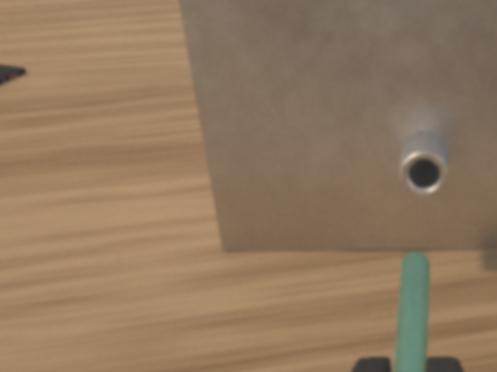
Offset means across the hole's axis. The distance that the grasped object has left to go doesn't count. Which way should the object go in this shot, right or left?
It should go right.
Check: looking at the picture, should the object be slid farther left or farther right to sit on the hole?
Farther right
